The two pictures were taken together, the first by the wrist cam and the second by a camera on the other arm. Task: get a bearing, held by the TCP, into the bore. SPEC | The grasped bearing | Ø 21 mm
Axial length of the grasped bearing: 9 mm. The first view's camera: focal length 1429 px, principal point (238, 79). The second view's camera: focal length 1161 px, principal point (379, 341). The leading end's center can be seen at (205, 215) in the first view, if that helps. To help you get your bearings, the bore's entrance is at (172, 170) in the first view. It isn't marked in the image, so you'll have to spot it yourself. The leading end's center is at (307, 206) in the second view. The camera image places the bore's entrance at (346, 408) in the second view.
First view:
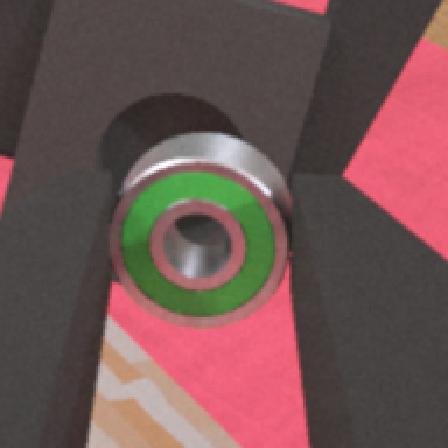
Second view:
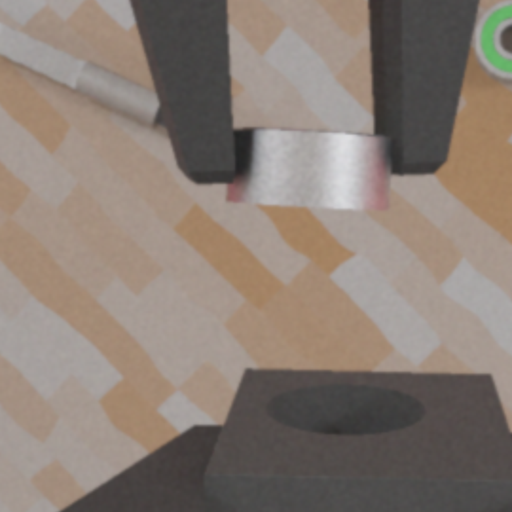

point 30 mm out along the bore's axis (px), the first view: (156, 225)
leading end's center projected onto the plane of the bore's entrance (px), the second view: (306, 412)
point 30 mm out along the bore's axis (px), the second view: (350, 188)
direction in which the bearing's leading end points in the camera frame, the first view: [0.08, -0.28, 0.96]
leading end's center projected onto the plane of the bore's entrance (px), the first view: (213, 165)
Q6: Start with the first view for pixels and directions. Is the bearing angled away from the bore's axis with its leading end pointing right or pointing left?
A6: right
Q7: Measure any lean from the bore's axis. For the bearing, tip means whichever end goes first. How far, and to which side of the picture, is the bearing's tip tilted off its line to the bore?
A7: 4° to the right
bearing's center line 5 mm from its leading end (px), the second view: (309, 166)
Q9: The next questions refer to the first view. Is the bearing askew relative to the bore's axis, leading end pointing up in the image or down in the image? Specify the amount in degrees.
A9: 8° up
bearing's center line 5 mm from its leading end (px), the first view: (201, 231)
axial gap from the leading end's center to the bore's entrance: 27.9 mm
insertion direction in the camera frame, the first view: [0.01, -0.15, 0.99]
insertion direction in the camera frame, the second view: [-0.03, 0.96, 0.26]
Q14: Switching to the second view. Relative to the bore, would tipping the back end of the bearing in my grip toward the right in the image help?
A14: No
